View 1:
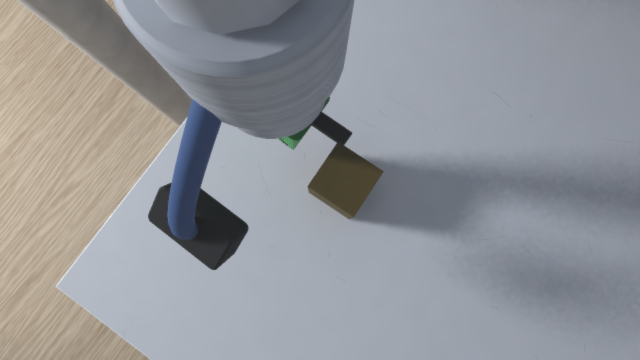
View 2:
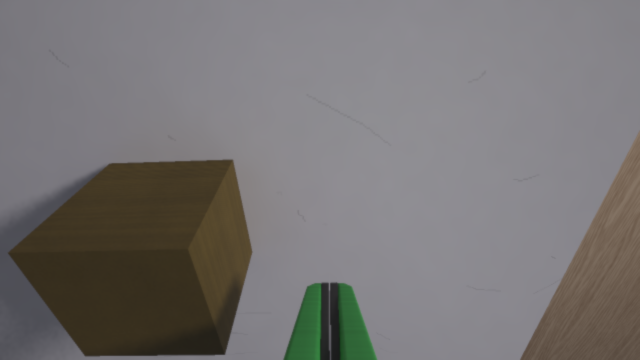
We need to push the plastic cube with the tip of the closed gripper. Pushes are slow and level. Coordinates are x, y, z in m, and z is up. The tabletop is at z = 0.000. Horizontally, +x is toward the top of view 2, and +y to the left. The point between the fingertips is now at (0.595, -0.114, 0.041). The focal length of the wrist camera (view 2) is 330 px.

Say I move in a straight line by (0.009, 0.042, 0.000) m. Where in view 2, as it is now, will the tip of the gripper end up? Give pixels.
(185, 267)

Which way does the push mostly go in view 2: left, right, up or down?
left

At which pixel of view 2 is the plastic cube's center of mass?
(163, 252)

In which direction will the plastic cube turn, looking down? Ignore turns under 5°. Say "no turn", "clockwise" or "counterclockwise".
counterclockwise
